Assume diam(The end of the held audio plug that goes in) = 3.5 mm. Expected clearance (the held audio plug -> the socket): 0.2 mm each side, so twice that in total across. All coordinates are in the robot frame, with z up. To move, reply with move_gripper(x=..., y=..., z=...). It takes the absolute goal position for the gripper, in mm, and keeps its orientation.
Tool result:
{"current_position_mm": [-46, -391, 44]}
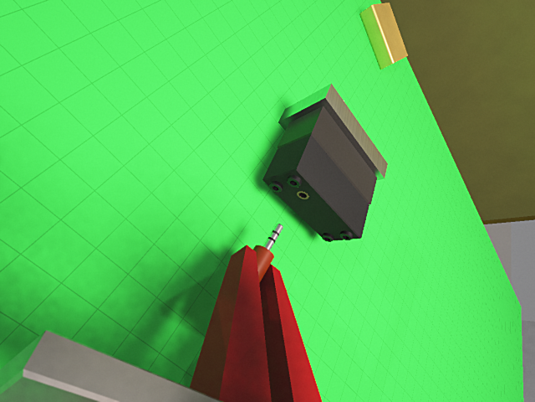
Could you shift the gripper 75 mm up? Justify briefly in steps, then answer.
Now at [-46, -391, 44]
Move by [0, 0, 75]
x: -46 + 0 = -46
y: -391 + 0 = -391
z: 44 + 75 = 119
So: move_gripper(x=-46, y=-391, z=119)
